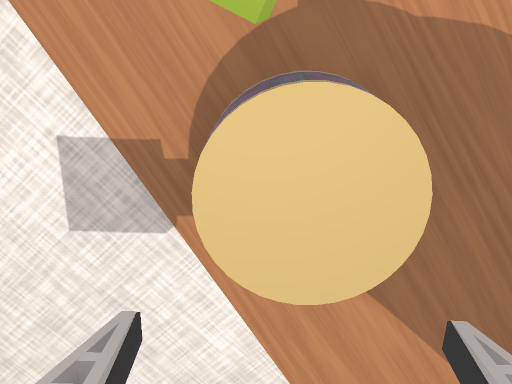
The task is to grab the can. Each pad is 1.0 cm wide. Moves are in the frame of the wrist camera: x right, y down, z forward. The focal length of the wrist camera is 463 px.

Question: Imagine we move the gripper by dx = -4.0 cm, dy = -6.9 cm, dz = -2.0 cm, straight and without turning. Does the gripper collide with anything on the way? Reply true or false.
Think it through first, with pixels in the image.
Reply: Path of the gripper's tip: (292, 330) to (144, 88)
Height above the table: 7.1 cm to 6.6 cm
Nothing is in the way.
Answer: false

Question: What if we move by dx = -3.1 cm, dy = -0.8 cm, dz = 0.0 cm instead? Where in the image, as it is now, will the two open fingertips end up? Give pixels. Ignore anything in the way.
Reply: (38, 298) and (340, 307)

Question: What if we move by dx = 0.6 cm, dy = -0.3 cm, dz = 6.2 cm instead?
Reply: (189, 277) and (399, 283)
